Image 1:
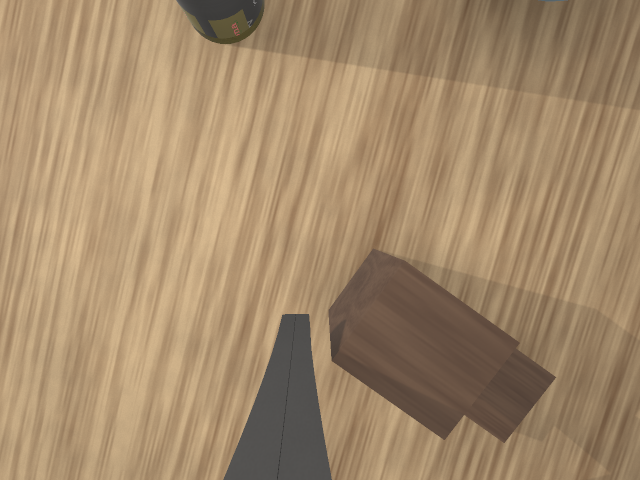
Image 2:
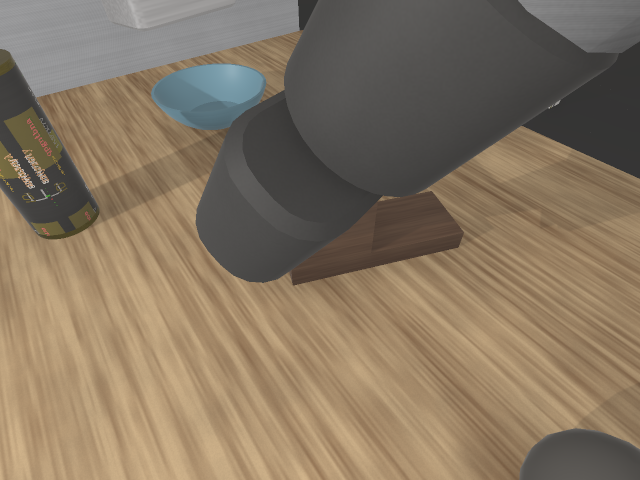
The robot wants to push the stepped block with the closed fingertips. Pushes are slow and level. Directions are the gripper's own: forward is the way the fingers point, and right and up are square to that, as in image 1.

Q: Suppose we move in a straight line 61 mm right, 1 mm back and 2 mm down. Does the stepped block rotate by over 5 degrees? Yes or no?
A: Yes

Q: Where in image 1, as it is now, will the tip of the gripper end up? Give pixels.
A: (422, 320)

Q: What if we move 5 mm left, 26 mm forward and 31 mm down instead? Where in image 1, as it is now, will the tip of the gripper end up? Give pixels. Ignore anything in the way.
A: (296, 313)

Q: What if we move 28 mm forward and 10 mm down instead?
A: (301, 288)

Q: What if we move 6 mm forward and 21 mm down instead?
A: (300, 333)
